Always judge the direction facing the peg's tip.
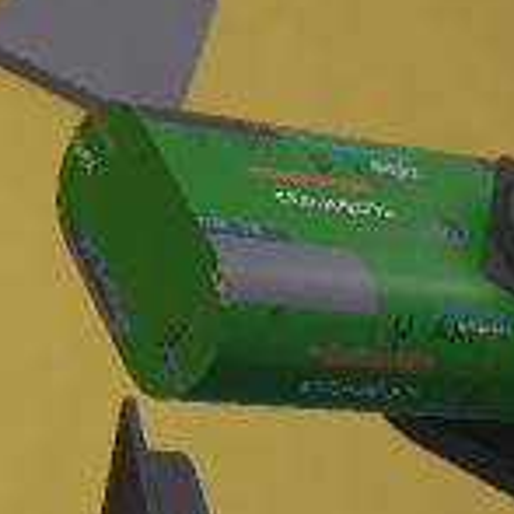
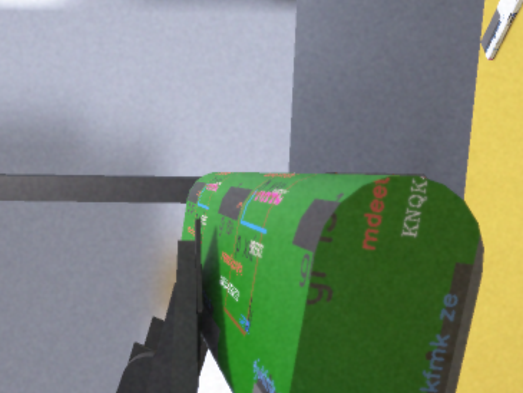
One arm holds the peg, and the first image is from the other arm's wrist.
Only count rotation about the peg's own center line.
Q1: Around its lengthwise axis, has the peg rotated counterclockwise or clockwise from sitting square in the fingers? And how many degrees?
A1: 8° counterclockwise
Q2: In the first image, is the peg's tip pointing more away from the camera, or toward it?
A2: Toward
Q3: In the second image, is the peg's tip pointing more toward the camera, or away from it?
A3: Away
